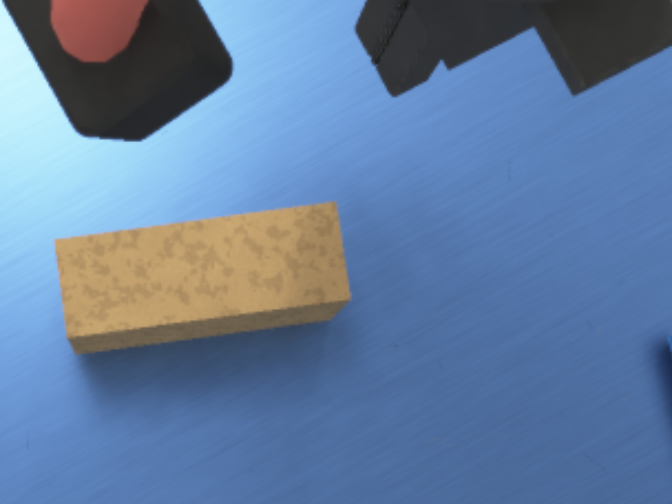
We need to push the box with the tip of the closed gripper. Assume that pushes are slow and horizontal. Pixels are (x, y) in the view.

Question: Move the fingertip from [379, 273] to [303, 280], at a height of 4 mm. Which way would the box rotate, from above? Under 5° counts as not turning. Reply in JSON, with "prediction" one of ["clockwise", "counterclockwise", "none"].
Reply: {"prediction": "none"}
